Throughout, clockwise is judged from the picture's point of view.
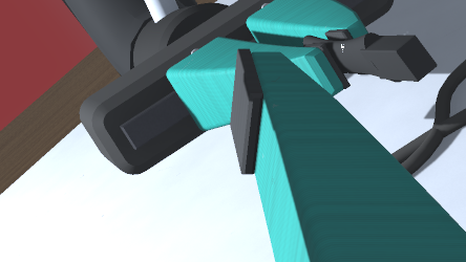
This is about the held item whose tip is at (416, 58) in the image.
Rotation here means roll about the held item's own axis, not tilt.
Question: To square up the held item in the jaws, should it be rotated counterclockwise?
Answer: no

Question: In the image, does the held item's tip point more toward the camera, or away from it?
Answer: toward
